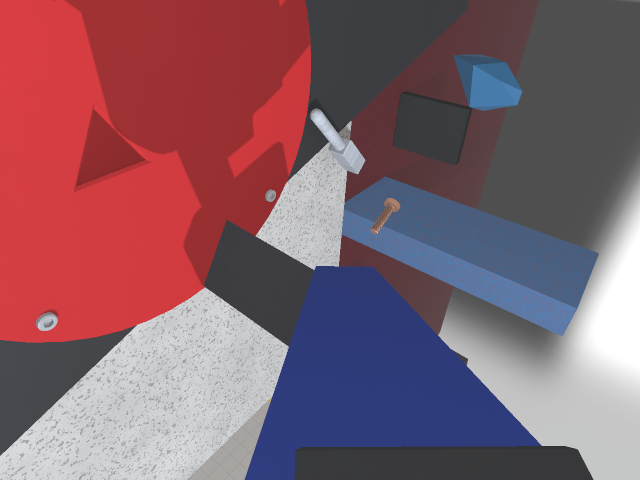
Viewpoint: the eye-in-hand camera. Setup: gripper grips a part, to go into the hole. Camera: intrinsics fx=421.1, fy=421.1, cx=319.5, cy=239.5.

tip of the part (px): [229, 253]
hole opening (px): [108, 153]
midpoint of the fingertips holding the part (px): [341, 304]
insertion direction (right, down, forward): [-0.79, -0.38, 0.48]
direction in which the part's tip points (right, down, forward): [-0.78, -0.41, 0.46]
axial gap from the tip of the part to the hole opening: 41 mm
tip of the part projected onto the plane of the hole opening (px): [151, 207]
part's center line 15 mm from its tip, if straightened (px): [264, 273]
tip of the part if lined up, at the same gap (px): [194, 197]
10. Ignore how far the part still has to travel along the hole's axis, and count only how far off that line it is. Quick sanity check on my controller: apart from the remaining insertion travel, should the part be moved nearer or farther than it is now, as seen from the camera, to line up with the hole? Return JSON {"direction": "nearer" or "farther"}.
{"direction": "nearer"}
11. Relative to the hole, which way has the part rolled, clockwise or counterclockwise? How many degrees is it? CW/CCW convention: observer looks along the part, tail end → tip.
0.9 degrees clockwise
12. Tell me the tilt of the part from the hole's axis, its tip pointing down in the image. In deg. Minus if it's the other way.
-1.7
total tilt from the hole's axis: 2.2 degrees
